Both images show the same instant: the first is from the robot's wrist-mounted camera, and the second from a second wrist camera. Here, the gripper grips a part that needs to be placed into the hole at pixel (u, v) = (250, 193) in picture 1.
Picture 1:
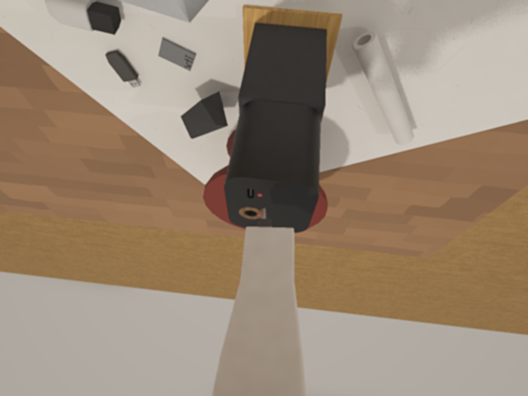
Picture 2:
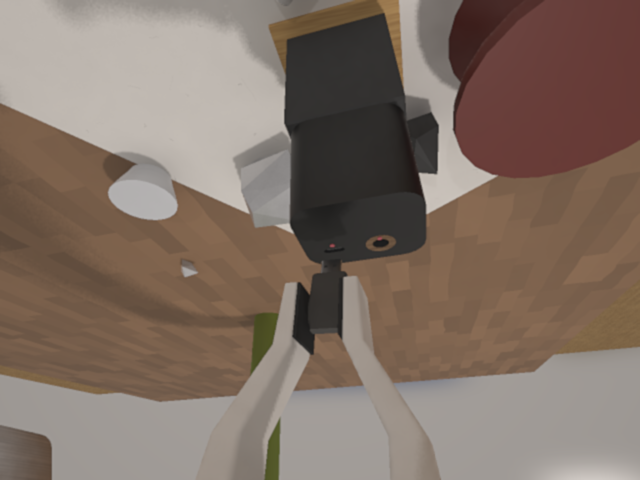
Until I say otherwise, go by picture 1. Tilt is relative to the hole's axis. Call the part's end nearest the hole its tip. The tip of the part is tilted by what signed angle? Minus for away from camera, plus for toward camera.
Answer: -6°
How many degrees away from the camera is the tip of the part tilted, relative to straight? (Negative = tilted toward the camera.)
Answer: 6°
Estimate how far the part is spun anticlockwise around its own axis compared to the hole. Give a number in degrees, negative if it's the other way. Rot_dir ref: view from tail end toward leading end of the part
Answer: 4
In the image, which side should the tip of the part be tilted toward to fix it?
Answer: Right
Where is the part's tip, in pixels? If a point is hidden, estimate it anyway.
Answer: [264, 212]
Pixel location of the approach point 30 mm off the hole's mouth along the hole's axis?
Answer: [240, 254]
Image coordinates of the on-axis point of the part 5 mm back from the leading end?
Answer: [264, 222]
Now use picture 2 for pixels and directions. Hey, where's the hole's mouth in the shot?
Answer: [334, 250]
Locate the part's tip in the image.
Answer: [331, 261]
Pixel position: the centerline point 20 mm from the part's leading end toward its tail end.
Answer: [327, 305]
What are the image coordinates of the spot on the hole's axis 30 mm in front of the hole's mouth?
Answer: [338, 317]
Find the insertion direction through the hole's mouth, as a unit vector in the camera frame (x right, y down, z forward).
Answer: [-0.03, -0.84, 0.54]
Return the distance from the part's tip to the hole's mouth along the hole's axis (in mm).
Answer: 9.4 mm
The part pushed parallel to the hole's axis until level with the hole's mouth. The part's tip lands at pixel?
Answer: [330, 241]
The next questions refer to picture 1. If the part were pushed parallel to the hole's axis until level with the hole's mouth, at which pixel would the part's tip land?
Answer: [266, 195]
